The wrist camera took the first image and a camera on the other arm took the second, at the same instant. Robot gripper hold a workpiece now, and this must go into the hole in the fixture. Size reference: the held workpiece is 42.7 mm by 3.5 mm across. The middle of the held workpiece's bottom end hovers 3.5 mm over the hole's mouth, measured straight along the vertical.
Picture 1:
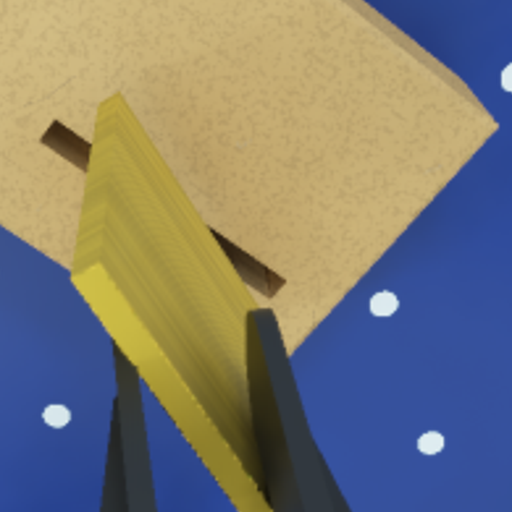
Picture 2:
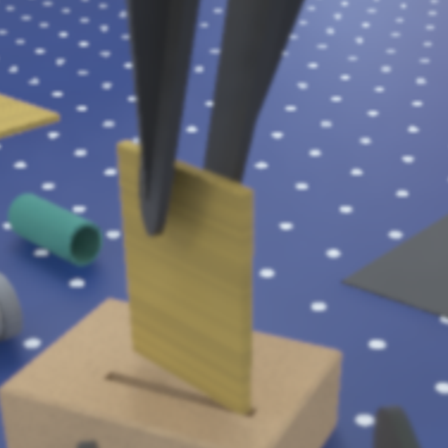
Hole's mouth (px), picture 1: [166, 213]
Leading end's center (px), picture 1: [187, 217]
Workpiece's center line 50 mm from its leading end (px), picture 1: [194, 392]
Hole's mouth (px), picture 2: [178, 393]
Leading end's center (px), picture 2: [189, 379]
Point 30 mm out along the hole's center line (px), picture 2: [174, 289]
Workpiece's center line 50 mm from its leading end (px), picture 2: [182, 195]
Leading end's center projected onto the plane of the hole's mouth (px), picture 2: [189, 390]
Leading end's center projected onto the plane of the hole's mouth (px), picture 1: [186, 208]
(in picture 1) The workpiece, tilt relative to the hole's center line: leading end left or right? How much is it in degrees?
0 degrees
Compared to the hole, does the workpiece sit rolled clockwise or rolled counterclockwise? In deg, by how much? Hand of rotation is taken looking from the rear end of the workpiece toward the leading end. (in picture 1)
Clockwise, 22 degrees
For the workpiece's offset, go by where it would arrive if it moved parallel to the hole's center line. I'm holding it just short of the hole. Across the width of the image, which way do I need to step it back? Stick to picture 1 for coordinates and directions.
To the left.
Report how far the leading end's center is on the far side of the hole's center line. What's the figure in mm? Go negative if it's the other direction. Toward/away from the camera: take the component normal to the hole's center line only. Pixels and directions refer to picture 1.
-1
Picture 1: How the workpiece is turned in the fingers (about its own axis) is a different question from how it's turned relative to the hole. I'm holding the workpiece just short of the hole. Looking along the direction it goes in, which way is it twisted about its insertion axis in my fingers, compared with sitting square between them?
Counterclockwise
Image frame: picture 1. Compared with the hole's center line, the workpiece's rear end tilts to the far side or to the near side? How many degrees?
Far side, 1 degree
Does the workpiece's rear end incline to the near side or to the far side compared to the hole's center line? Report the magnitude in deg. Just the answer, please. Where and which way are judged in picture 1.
Far side, 1 degree
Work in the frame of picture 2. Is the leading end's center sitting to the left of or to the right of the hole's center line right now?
Right
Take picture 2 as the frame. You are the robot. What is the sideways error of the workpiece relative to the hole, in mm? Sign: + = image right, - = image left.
+3 mm
